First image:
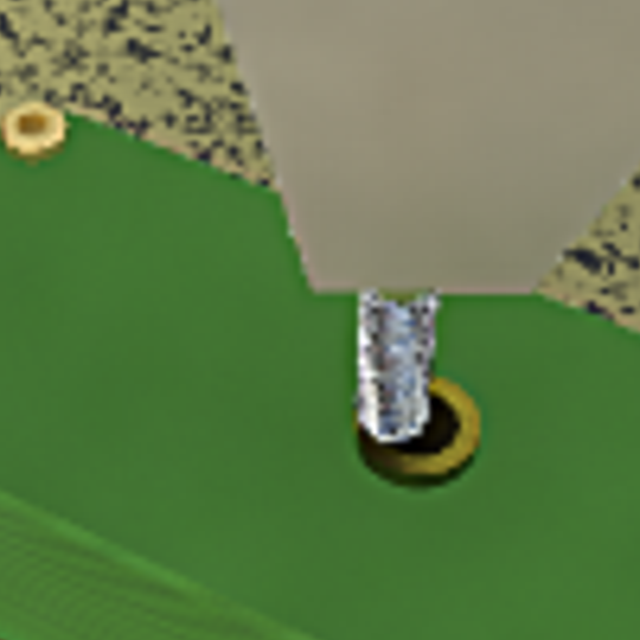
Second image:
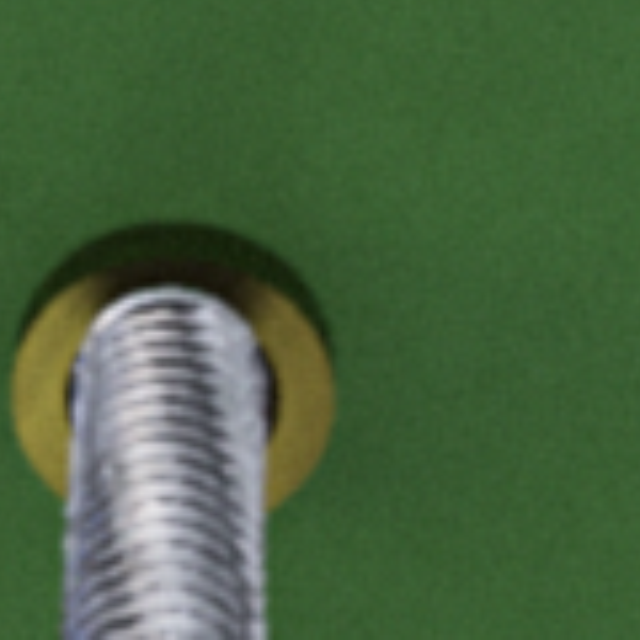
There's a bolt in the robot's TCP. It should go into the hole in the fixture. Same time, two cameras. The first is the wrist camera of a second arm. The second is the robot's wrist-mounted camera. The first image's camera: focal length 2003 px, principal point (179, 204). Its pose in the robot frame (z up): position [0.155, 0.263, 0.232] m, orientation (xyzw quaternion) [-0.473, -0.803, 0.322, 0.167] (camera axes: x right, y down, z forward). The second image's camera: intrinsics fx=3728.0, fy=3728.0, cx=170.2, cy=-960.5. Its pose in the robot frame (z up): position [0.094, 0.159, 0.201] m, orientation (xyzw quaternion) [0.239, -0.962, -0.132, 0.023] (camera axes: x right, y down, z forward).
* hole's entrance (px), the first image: (417, 422)
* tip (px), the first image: (391, 413)
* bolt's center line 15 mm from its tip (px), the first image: (399, 297)
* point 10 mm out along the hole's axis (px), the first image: (424, 348)
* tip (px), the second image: (170, 364)
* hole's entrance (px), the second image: (172, 399)
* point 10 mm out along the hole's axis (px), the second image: (166, 604)
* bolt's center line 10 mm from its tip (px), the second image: (164, 570)
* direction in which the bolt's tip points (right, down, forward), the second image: [0.02, -0.26, 0.96]
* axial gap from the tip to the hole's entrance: 1.3 mm
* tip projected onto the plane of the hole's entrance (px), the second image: (171, 339)
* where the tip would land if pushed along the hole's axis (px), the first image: (391, 422)
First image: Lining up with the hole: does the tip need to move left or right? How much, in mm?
right, 2.2 mm
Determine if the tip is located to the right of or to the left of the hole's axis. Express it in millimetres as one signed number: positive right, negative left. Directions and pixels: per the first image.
-2.2
